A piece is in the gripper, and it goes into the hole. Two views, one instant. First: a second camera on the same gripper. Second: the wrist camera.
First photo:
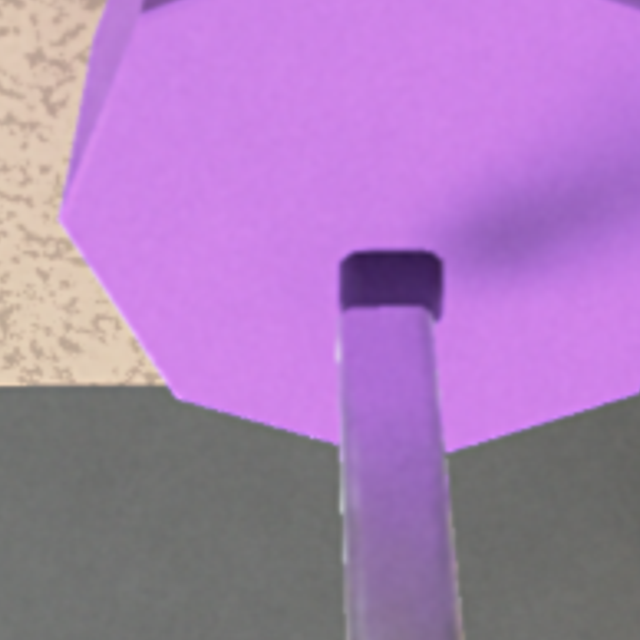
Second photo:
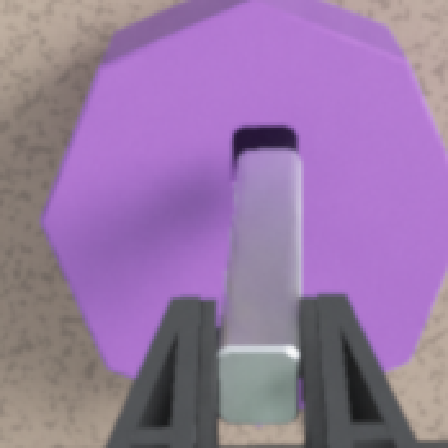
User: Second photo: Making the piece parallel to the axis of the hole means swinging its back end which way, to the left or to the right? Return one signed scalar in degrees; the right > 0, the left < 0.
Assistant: 2
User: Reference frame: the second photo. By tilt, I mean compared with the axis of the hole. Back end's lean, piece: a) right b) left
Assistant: b
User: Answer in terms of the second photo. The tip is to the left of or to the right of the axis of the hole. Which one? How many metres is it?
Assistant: 0.001 m right
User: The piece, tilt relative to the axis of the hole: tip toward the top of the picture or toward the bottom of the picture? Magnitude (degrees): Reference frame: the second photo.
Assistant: 6° up
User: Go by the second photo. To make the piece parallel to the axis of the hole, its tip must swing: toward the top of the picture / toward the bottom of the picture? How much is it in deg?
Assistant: 6° down
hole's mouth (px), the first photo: [392, 290]
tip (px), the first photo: [385, 344]
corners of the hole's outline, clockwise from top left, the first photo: [338, 251], [444, 250], [444, 329], [341, 330]
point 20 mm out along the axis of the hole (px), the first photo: [391, 459]
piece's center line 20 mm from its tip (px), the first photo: [395, 503]
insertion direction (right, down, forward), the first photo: [-0.01, -0.58, 0.81]
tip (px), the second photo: [269, 179]
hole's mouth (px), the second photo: [264, 158]
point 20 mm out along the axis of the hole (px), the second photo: [267, 202]
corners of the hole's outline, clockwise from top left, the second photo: [230, 126], [297, 125], [298, 191], [231, 192]
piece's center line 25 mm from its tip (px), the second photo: [265, 261]
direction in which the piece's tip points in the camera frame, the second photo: [0.02, -0.19, 0.98]
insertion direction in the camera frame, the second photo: [-0.02, -0.10, 1.00]
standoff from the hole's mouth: 0.007 m
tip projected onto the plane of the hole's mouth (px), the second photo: [268, 163]
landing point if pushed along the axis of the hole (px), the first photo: [385, 284]
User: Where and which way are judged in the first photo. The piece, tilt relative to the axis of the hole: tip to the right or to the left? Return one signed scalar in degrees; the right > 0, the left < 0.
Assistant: -2
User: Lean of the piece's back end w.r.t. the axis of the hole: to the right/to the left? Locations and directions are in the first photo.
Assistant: right
